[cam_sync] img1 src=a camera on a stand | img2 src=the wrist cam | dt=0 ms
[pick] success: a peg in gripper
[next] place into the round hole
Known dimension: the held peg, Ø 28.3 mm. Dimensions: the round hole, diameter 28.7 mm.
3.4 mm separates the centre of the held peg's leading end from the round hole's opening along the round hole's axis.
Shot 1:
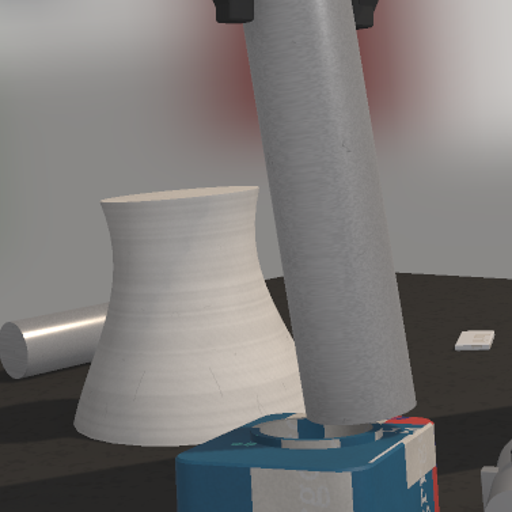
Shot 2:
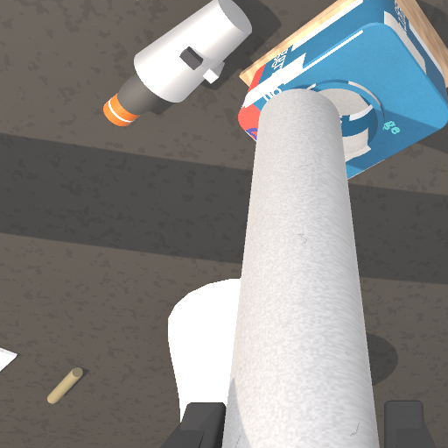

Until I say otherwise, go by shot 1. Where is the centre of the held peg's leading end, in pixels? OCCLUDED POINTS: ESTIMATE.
(360, 409)
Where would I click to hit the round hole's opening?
(315, 427)
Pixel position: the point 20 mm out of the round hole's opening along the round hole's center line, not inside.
(311, 348)
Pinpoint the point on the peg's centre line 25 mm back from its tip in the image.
(345, 313)
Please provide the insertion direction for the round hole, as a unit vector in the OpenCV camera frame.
[0.05, 1.00, -0.07]
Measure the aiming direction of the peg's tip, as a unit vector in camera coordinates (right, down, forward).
[0.16, 0.99, 0.00]
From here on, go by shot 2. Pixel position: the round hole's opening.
(338, 123)
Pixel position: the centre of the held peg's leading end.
(300, 123)
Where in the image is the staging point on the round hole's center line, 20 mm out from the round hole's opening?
(334, 157)
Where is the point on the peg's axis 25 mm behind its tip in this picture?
(300, 168)
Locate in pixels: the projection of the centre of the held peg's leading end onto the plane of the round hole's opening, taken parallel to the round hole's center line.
(301, 118)
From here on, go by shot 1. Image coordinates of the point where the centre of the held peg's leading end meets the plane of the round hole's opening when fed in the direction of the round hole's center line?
(361, 422)
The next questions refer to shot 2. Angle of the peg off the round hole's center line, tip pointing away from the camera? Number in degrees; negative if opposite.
2
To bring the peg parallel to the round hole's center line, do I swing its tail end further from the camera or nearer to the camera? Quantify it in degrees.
2 degrees further
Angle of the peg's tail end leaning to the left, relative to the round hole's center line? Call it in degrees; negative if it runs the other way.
-7
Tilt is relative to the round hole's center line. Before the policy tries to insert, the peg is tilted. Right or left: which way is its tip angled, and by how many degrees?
Left, 7 degrees
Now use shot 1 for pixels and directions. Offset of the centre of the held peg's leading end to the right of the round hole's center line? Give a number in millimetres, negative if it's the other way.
11.7
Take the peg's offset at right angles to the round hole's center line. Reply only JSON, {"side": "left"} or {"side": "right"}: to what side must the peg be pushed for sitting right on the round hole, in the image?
{"side": "left"}
